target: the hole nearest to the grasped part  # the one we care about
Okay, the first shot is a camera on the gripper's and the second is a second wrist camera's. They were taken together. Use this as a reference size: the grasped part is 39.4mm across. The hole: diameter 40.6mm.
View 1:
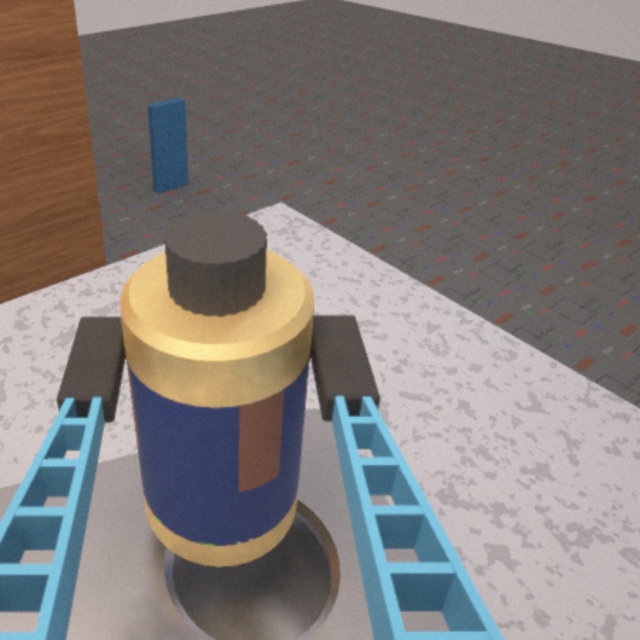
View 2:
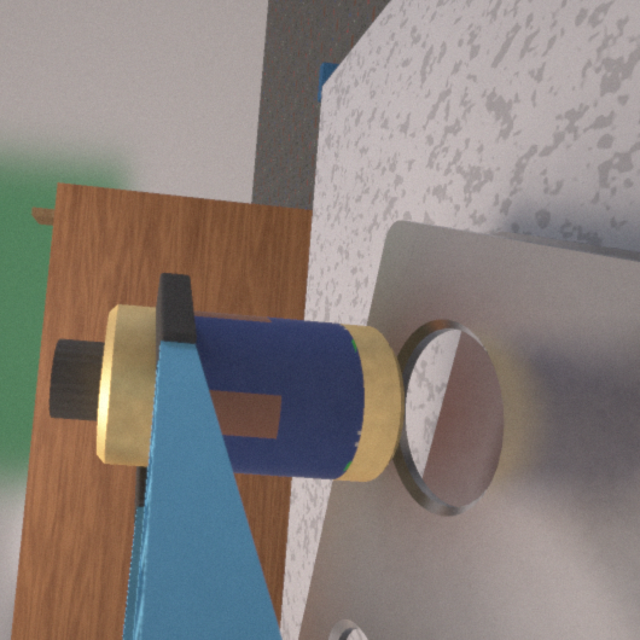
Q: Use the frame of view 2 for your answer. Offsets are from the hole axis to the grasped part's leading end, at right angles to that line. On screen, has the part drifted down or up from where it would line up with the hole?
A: Up
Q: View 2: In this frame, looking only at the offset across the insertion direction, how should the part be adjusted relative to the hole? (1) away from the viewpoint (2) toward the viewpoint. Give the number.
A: 2
